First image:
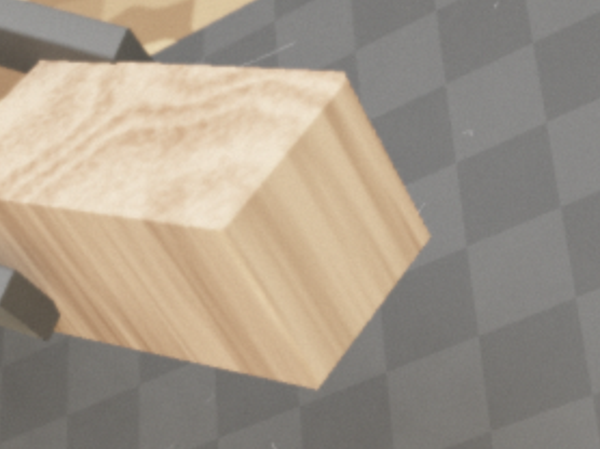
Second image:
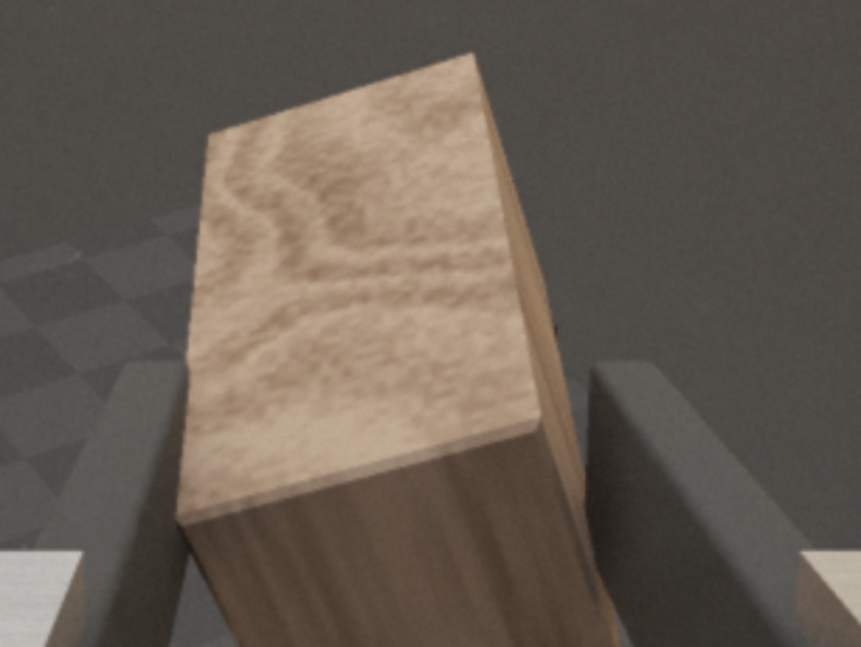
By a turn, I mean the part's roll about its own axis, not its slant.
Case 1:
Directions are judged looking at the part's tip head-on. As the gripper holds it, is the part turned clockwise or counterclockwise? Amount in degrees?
clockwise, 19°
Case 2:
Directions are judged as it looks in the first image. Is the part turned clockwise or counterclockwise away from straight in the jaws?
clockwise
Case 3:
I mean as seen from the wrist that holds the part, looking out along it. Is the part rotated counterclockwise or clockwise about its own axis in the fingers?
counterclockwise
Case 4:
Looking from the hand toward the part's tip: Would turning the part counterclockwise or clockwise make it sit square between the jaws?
clockwise
